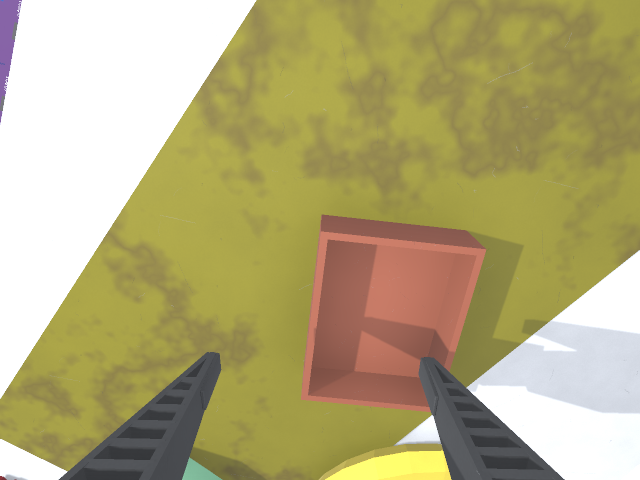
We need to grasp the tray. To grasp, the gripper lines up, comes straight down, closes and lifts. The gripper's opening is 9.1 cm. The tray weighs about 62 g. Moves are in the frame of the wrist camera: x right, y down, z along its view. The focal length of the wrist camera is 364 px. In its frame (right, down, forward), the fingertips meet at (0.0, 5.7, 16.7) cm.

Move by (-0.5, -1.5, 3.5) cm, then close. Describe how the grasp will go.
The fingers miss it, and close on air.
